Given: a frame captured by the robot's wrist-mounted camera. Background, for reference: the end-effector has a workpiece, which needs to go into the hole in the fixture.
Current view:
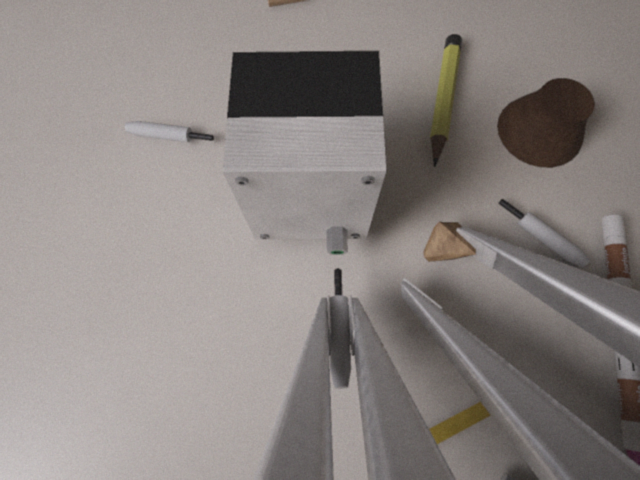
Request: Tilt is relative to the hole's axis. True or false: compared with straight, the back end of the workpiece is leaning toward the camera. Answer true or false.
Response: true
